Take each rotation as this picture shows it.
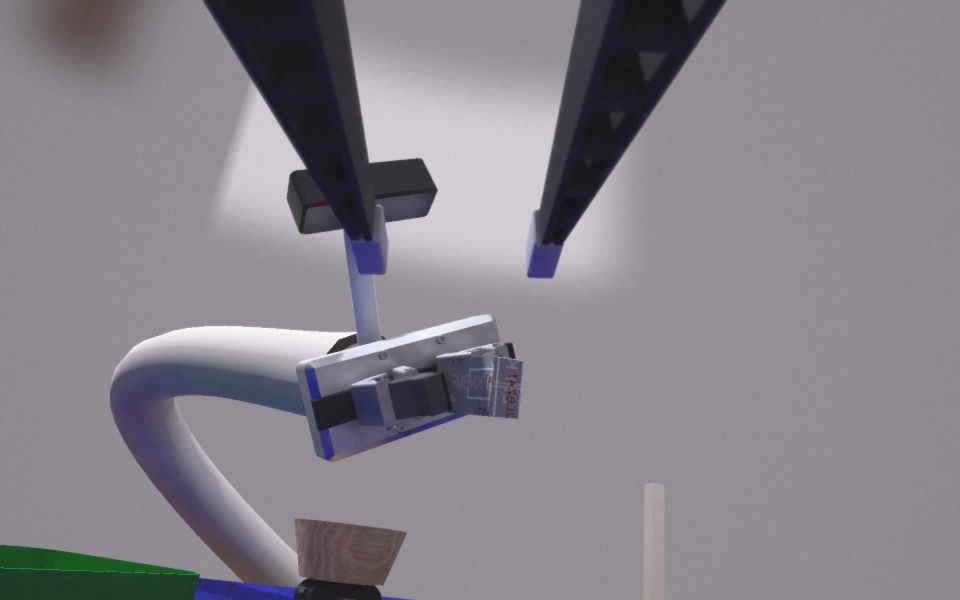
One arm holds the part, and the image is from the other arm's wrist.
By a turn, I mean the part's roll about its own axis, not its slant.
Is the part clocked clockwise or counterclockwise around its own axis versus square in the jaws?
Clockwise

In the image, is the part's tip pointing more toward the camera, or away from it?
Toward

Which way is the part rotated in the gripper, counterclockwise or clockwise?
Clockwise
